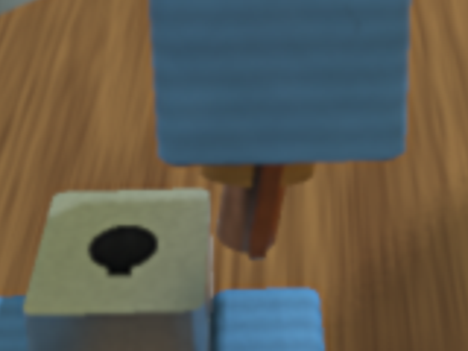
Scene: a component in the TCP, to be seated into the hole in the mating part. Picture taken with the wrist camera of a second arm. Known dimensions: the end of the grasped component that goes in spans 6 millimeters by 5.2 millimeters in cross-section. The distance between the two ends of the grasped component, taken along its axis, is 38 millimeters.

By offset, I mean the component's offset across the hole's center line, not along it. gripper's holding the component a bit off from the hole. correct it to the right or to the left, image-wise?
to the left

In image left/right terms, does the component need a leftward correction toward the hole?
Yes

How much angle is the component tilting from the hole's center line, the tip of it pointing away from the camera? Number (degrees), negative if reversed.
-4.1

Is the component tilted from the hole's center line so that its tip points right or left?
Left

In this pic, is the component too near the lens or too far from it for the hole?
Too near

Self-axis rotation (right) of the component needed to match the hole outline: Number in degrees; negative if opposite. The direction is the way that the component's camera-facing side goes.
-16.6

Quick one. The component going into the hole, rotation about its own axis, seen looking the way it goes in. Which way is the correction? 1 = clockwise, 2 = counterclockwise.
1

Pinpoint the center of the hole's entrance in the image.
(123, 246)

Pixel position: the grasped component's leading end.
(245, 236)

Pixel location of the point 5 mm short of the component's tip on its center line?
(255, 184)

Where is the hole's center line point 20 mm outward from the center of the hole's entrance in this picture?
(107, 37)

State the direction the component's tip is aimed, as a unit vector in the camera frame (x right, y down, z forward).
[-0.17, 0.95, 0.26]

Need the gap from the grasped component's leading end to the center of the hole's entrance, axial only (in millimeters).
1.1 mm

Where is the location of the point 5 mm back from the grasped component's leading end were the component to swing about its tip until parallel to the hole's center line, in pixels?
(244, 186)

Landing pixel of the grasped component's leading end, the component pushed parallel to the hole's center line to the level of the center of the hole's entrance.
(245, 247)
